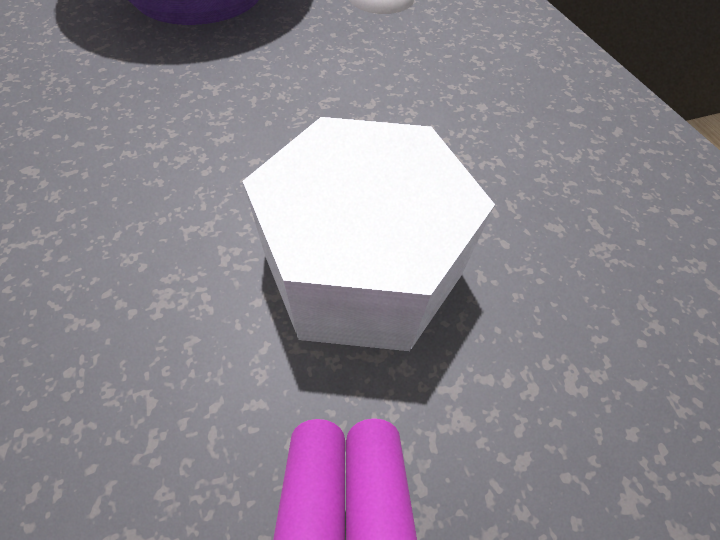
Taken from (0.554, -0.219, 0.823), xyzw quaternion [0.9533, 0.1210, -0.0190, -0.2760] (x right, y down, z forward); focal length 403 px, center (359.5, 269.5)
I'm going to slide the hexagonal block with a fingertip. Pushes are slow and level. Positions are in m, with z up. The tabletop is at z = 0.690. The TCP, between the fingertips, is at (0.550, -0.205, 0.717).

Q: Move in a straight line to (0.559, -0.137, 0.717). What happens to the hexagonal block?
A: It slides, and turns counterclockwise by about 30° (seen from above).

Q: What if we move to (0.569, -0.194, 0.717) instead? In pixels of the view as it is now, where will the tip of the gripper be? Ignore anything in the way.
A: (428, 426)

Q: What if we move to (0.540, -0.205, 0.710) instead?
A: (306, 446)

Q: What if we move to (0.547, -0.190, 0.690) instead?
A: (349, 412)

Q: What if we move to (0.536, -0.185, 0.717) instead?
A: (315, 362)
